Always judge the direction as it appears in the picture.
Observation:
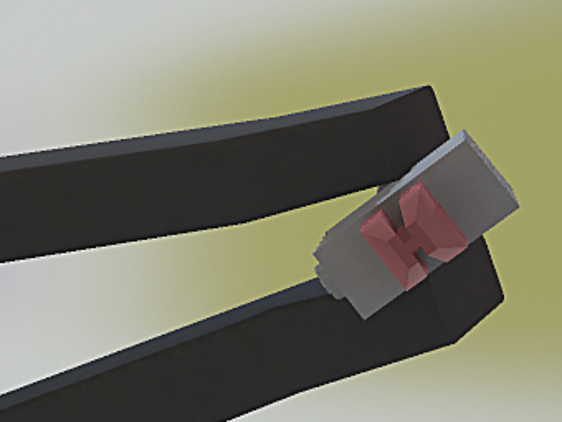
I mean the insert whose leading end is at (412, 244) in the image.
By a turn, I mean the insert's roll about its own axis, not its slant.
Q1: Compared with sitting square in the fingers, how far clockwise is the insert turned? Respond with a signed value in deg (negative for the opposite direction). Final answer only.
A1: -19

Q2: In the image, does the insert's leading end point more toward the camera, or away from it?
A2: Toward

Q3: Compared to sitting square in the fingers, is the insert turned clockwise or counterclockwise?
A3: Counterclockwise
